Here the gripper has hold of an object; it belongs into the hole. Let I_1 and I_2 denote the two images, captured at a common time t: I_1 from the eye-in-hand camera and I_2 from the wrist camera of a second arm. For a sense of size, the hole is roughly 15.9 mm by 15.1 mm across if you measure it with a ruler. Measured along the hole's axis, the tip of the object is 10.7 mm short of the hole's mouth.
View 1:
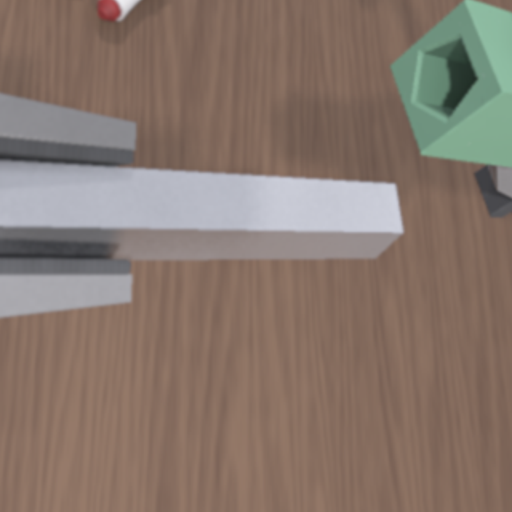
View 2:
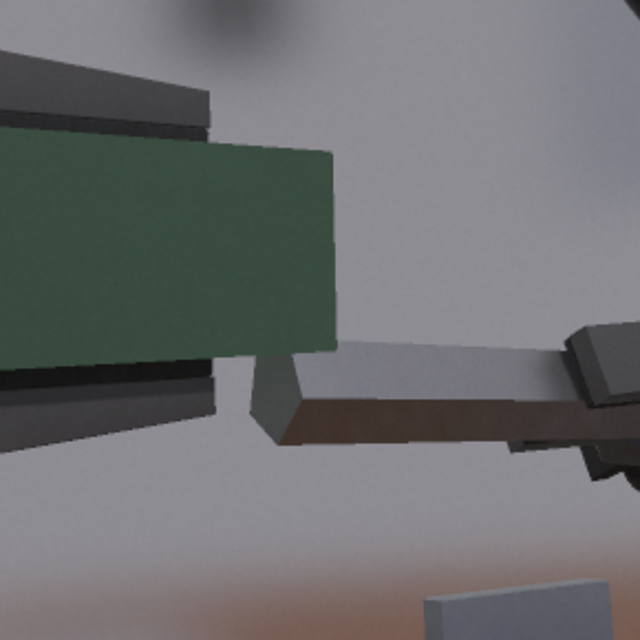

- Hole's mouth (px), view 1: [442, 77]
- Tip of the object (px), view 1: [377, 217]
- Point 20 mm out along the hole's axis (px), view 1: [368, 61]
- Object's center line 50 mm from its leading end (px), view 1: [135, 210]
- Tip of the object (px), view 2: [274, 389]
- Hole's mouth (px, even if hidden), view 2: [287, 255]
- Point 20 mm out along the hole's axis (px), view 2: [418, 256]
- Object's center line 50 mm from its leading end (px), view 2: [533, 392]
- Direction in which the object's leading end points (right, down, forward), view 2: [-0.80, -0.08, -0.60]
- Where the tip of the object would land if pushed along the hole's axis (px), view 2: [206, 394]
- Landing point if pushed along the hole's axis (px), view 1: [415, 219]

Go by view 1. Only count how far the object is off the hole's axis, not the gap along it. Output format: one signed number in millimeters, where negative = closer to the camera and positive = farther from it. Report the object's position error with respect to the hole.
1

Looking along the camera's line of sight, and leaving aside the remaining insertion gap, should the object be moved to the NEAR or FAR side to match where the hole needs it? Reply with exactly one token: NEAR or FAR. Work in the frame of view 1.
NEAR

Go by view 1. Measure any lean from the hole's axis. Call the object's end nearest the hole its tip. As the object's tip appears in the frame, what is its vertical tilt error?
Tip tilted up

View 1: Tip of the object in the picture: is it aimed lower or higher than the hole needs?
higher

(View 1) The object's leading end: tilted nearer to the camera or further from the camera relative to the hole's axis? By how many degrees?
Nearer, 4.0°

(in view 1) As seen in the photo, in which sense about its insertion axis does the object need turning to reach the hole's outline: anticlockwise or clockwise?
anticlockwise

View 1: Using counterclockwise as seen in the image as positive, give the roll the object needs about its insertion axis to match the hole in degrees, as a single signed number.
11.8
